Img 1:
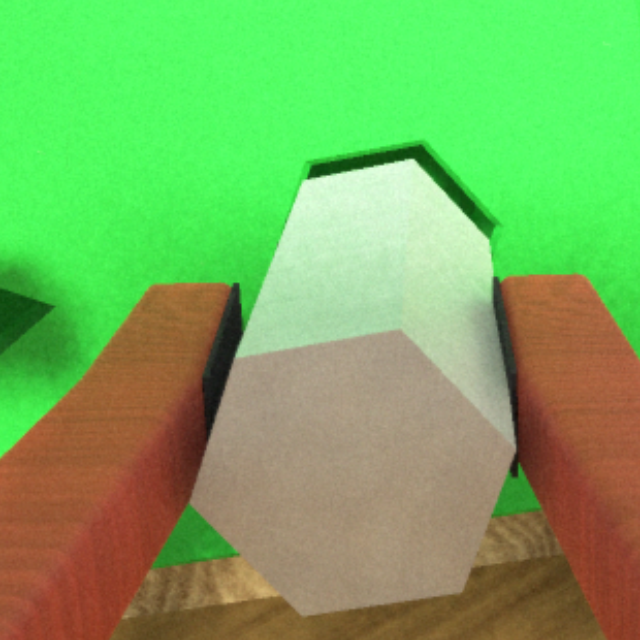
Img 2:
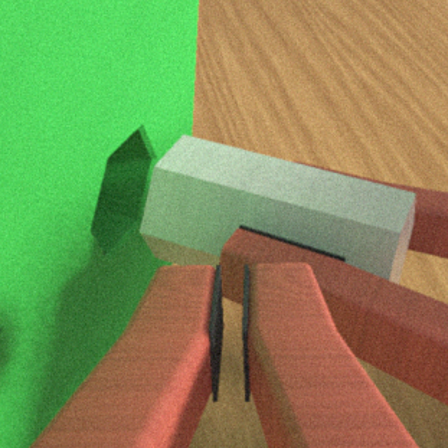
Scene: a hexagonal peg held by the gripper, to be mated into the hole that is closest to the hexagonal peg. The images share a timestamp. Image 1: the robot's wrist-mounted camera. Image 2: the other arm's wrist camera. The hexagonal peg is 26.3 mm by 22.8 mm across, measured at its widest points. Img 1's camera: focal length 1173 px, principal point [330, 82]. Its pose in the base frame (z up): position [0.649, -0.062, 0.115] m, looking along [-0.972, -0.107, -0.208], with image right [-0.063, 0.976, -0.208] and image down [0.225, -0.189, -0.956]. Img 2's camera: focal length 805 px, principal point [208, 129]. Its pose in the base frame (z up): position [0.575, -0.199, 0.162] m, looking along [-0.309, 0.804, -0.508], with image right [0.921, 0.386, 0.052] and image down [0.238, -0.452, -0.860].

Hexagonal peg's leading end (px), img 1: [378, 260]
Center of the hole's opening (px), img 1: [385, 248]
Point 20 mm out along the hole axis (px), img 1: [382, 313]
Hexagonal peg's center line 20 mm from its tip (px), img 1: [369, 330]
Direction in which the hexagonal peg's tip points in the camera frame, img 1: [0.09, -0.21, 0.97]
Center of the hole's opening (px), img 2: [125, 192]
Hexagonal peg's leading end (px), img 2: [169, 196]
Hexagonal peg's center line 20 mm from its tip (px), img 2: [259, 221]
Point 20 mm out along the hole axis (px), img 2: [212, 218]
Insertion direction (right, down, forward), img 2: [-0.92, -0.24, 0.31]
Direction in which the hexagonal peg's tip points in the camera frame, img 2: [-0.91, -0.23, 0.34]
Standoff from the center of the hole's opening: 10.2 mm
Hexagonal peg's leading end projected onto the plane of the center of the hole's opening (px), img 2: [125, 183]
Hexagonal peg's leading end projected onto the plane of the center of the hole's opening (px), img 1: [380, 230]

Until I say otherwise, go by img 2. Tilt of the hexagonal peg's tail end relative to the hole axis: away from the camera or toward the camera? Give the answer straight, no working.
Toward

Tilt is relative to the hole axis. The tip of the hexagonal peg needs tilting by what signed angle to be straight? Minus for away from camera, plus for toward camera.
+2°

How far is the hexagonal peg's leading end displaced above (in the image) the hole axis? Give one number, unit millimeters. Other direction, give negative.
1.8

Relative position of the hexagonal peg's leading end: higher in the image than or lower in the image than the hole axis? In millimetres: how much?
Higher, 1.8 mm

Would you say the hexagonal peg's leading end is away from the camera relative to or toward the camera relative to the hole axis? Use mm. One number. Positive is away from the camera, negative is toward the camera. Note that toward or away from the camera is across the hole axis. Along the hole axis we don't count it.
-1.5

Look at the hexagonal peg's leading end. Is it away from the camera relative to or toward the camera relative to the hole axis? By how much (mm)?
Toward, 1.5 mm
